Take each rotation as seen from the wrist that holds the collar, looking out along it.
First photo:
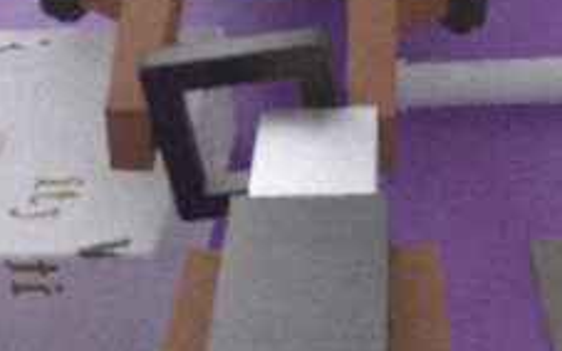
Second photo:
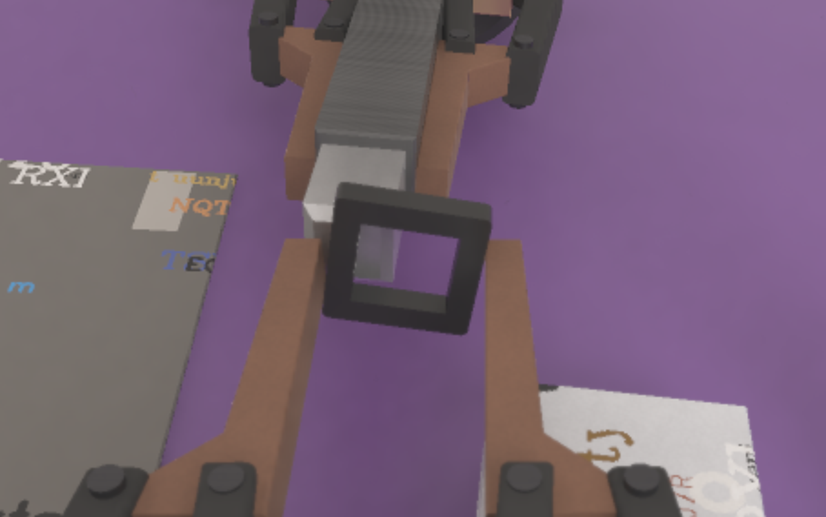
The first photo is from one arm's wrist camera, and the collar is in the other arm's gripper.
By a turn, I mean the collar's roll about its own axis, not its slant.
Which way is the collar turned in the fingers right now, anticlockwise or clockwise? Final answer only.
Clockwise
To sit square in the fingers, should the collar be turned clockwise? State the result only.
No
